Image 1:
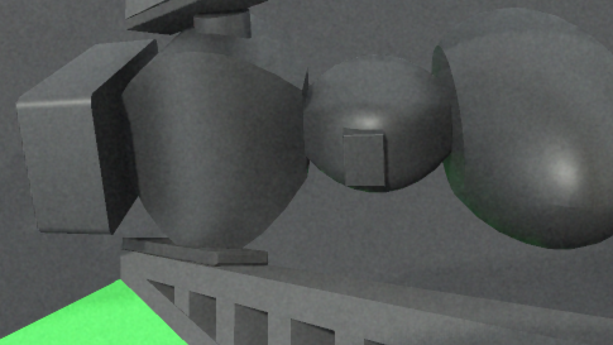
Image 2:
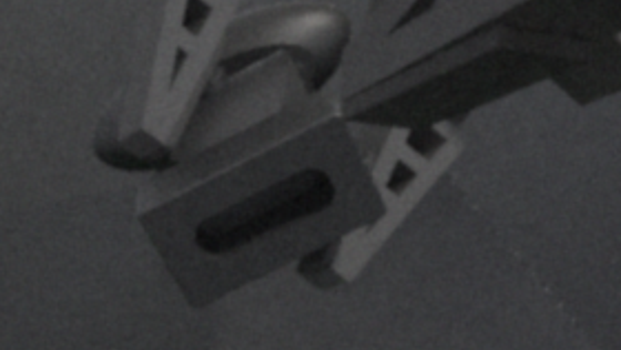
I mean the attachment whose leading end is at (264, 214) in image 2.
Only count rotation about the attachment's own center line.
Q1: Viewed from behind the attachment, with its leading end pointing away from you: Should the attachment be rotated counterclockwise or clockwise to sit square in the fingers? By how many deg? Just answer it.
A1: 23.6 deg clockwise
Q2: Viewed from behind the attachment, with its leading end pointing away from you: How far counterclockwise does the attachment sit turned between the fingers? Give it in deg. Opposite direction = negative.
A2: 23.6
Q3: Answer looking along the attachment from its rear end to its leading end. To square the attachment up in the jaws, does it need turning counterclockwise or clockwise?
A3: Clockwise
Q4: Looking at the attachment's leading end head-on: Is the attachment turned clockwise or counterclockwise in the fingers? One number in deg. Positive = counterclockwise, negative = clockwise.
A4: -23.6
